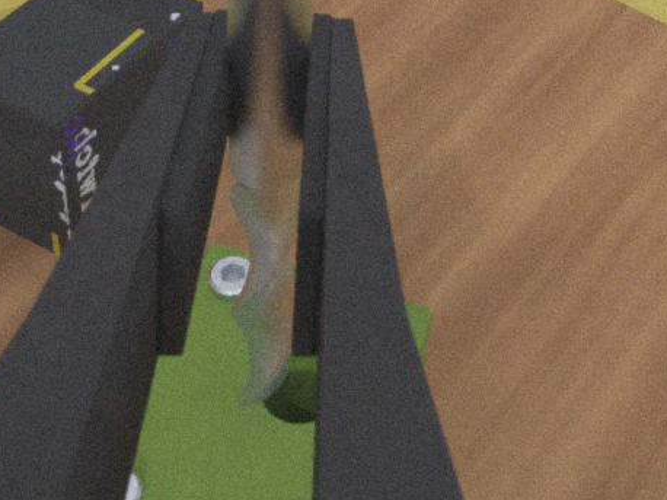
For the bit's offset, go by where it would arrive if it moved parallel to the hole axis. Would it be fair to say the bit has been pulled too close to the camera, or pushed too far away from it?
pulled
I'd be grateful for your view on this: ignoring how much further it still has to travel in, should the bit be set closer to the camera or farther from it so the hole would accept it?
farther
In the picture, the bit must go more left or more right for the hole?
More right
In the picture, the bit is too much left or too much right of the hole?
Too much left
